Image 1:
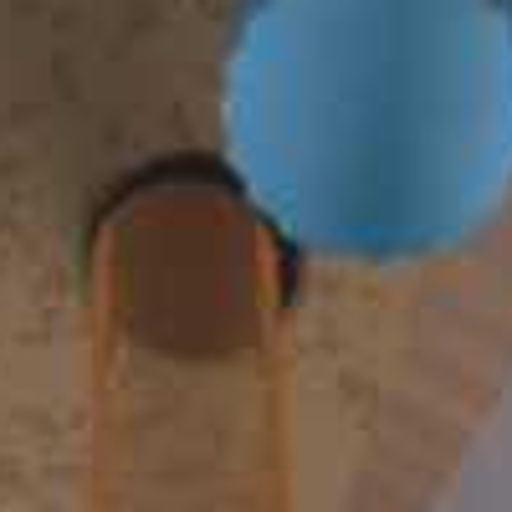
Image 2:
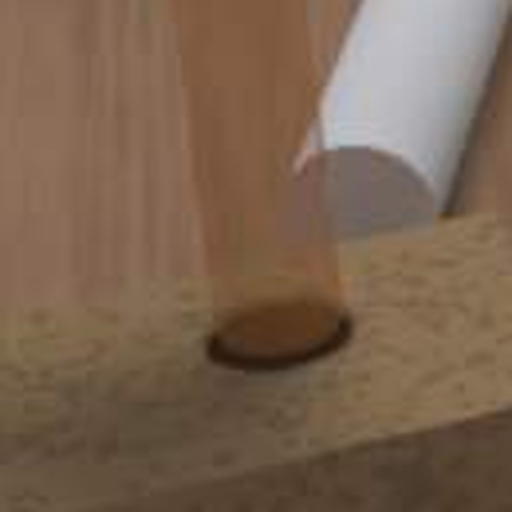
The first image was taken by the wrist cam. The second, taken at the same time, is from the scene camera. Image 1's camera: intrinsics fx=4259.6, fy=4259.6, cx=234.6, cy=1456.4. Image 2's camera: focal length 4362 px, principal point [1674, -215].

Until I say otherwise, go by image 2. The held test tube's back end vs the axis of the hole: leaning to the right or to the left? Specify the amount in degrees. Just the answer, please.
right, 0.3 degrees
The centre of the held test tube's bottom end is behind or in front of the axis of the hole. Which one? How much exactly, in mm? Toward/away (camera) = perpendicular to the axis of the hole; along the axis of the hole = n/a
in front, 0.5 mm
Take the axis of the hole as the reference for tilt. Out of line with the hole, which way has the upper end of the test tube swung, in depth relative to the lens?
Away from the lens
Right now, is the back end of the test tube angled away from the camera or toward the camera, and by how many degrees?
Away from the camera, 3.4 degrees
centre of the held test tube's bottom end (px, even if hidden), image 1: [183, 261]
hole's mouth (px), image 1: [194, 262]
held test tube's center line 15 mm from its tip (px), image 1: [186, 403]
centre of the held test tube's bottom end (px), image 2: [279, 330]
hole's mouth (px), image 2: [279, 331]
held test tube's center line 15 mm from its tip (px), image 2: [255, 130]
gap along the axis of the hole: 0.4 mm
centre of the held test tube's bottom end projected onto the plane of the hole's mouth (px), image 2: [280, 335]
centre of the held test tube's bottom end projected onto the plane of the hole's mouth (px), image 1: [184, 258]
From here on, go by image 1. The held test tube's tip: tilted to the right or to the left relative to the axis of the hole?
left
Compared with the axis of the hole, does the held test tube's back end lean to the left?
no
